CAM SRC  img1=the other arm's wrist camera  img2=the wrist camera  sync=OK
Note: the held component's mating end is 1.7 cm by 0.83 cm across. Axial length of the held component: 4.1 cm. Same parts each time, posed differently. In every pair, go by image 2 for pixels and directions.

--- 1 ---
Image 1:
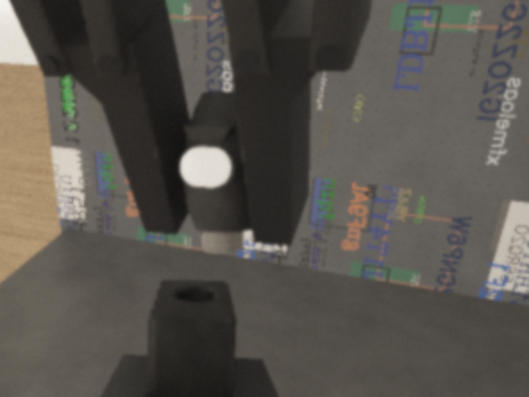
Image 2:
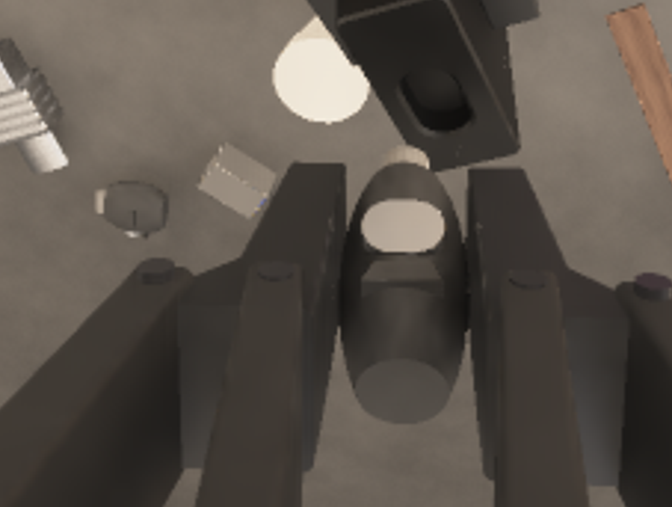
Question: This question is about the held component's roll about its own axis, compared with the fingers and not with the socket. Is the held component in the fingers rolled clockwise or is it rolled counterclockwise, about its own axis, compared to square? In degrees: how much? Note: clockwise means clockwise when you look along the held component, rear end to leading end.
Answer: Counterclockwise, 0.5°
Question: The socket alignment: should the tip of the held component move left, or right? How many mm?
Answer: Right, 6.0 mm
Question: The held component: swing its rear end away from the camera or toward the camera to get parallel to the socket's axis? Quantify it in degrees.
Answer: Away, 0.3°
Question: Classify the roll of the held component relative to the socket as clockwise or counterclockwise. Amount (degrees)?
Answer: Clockwise, 20.4°

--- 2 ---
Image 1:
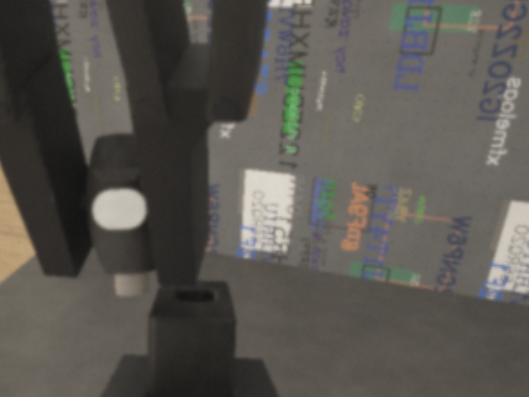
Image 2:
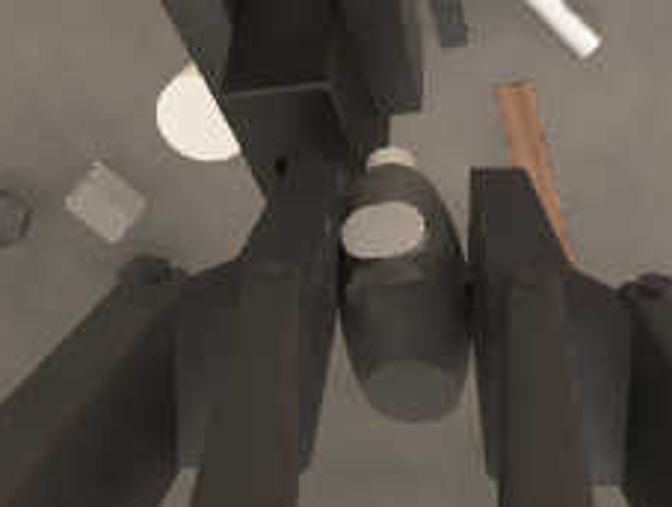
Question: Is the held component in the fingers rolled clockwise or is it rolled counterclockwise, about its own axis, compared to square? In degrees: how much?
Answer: Counterclockwise, 11.3°
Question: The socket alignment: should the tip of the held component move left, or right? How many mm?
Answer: Left, 15.5 mm
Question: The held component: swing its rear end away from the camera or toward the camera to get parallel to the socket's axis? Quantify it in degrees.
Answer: Toward, 2.0°
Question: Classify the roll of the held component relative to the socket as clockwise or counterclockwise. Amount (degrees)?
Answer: Counterclockwise, 0.2°
